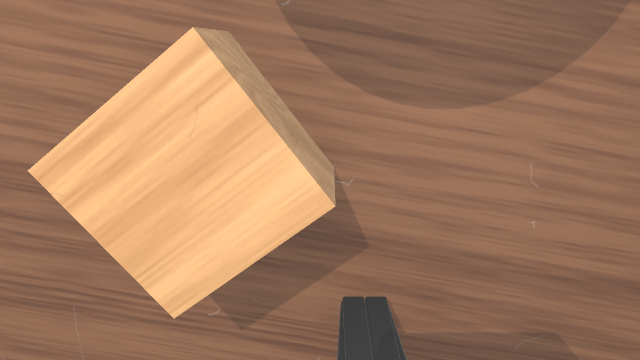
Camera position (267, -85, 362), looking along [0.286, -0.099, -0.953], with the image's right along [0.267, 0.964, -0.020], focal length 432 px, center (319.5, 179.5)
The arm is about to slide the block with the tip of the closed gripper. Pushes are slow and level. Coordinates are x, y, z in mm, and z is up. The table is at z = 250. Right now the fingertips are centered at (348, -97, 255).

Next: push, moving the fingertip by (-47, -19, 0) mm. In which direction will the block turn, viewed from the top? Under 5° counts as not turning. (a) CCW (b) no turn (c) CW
b

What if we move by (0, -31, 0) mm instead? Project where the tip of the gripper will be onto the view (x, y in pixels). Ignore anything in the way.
(262, 356)
